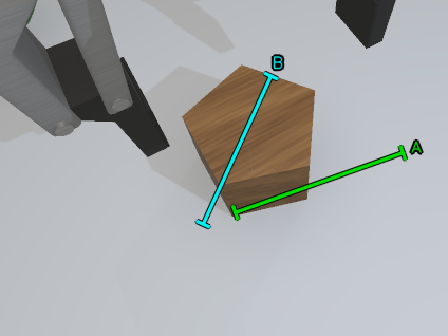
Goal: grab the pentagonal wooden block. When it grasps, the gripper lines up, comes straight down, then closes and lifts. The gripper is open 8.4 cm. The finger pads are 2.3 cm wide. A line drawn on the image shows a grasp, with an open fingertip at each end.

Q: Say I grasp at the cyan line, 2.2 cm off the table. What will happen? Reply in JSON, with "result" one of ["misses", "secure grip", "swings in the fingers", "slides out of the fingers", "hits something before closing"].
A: {"result": "secure grip"}
